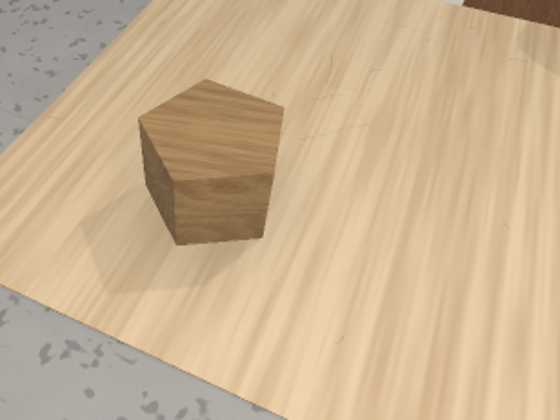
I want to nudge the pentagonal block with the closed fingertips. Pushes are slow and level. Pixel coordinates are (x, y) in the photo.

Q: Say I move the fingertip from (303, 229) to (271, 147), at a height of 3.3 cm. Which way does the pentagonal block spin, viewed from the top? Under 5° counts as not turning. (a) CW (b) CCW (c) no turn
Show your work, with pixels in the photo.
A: In the photo, it goes mostly up.
The center of mass is at (213, 164). Projected to the push's height, it's at (214, 141).
The push's line passes right of the center of mass.
Pushing up, right of the center of mass, turns it counterclockwise.
Answer: b
